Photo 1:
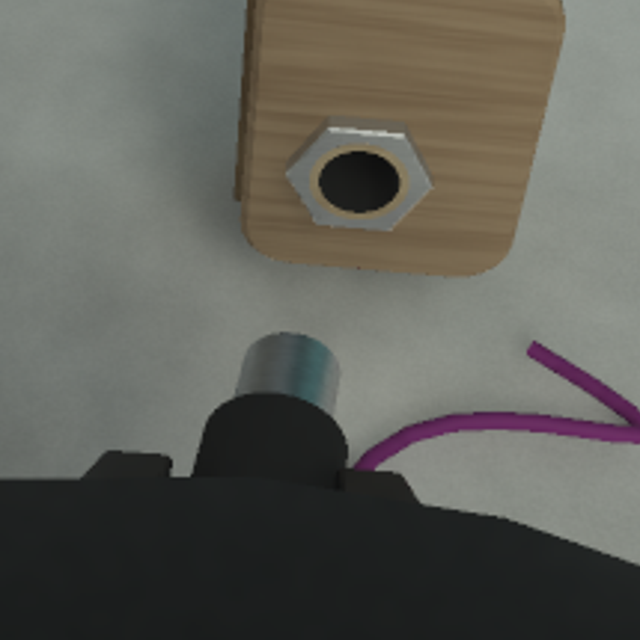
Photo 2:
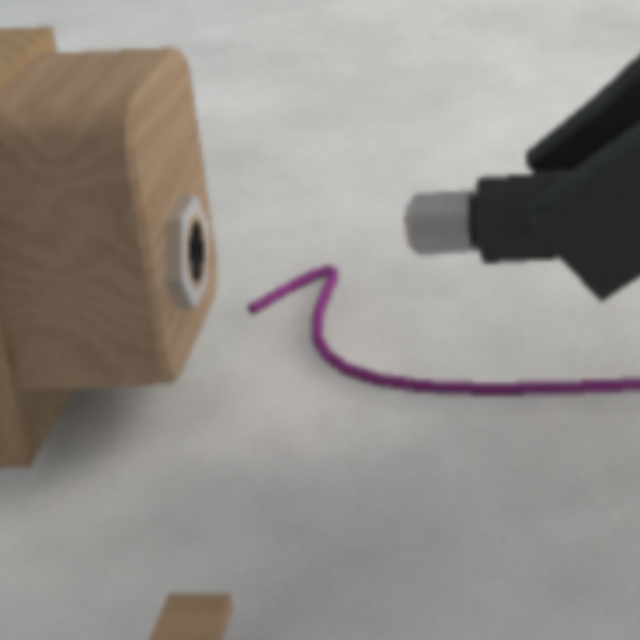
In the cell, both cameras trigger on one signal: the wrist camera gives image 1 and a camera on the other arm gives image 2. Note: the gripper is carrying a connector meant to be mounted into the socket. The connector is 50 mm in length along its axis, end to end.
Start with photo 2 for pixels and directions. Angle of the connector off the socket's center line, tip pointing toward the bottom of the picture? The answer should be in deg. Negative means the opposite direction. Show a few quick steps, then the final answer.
Tip at (409,225)
20 mm back along its center line: (513,218)
If it were straight, that would be at (514,220)
The difference has a component of 2.0 px toward the top of the picture
At about 5.33 px/mm, that's 2.0 / 5.33 = 0.4 mm
Its tail end leans asin(0.4 / 20) = 1° that way, so its tip points toward the bottom of the picture
Answer: 1
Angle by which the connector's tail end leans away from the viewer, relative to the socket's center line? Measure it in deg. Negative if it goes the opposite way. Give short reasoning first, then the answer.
If it were straight, the connector would be seen about 84° from end-on
It's seen about 77° from end-on
Its tail end leans 84 - 77 = 7° toward the viewer, so its tip points away from the viewer
Answer: -7
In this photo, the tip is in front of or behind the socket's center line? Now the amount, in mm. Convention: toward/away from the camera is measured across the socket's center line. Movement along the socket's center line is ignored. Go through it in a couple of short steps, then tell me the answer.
Photo 2: tip at (409,225), socket at (196,251)
Photo 1: tip at (293,358), socket at (359,182)
Let g be the gap along the axis, d the offset away from photo 2's camera, and s the offset downward in photo 2
s ≈ -3.1 mm
In photo 2 it looks 38.8 mm out along the axis: 0.97 g + 0.26 d = 38.8
In photo 1 it looks -7.4 mm across the axis (right is positive): 0.85 d - 0.53 s = -7.4
Solving: g = 42.9 mm, d = -10.6 mm
Answer: 10.6 mm in front
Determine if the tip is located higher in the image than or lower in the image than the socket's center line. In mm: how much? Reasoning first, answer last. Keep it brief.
Tip at (409,225), socket at (196,251)
Gap along the axis ≈ 43.1 mm
Pushed straight in, it lands at (181,235)
Its miss has a component of 16.1 px toward the top of the picture
Scale that way ≈ 5.23 px/mm
Offset = 16.1 / 5.23 = 3.1 mm
Answer: 3.1 mm higher
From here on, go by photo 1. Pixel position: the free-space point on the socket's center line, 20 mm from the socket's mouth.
(357,275)
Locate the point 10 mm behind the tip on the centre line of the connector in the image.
(281,419)
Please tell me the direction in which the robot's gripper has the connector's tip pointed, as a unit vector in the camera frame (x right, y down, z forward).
[0.10, -0.53, 0.84]
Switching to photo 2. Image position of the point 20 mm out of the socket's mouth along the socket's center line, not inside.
(298,246)
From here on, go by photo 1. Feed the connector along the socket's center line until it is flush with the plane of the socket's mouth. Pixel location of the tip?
(309,138)
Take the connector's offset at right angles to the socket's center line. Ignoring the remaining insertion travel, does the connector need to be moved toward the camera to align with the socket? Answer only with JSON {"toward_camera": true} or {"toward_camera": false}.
{"toward_camera": false}
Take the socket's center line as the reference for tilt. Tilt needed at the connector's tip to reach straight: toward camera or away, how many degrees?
Toward, 4°
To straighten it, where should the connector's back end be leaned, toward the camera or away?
It should be leaned away from the camera.
